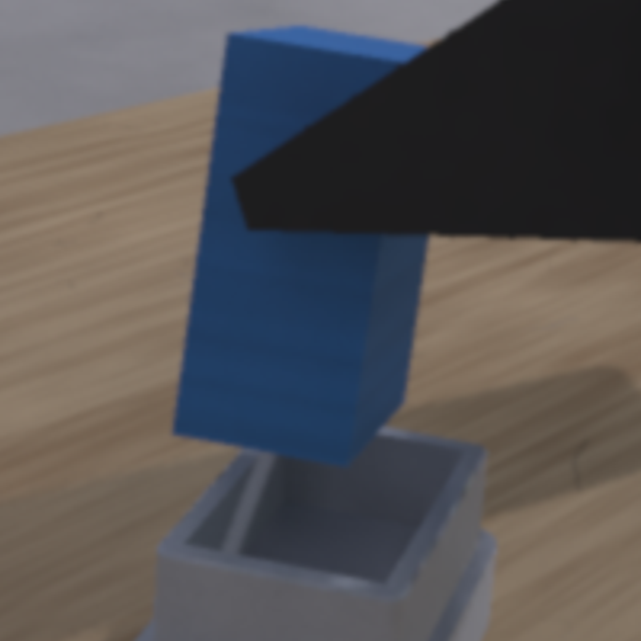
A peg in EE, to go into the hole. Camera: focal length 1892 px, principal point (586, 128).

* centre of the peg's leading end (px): (295, 417)
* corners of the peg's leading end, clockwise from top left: (171, 434), (251, 375), (404, 402), (347, 467)
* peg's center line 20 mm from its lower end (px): (323, 227)
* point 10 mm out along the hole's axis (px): (340, 405)
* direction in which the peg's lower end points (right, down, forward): [-0.15, 0.98, 0.10]
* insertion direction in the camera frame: [-0.11, 0.95, 0.28]
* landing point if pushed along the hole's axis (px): (291, 484)
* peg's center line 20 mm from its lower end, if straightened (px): (308, 235)

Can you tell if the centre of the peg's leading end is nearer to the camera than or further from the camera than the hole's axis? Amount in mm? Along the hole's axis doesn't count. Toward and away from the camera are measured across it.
1.6 mm further

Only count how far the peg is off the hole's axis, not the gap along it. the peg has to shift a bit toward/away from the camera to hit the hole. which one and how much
toward, 1.6 mm

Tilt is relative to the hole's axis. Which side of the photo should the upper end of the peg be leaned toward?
The left.

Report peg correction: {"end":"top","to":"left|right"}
{"end":"top","to":"left"}

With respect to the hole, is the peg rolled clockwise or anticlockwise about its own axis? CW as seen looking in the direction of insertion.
anticlockwise

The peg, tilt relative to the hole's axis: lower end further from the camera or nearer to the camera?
nearer

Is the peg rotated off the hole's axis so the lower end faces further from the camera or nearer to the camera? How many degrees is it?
10° nearer
